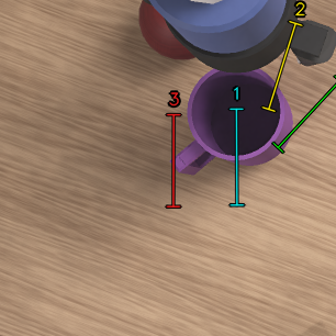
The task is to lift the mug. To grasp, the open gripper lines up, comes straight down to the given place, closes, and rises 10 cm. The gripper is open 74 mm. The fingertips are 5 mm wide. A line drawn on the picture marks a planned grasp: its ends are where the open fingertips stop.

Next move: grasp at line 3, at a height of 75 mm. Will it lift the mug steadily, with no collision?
No.
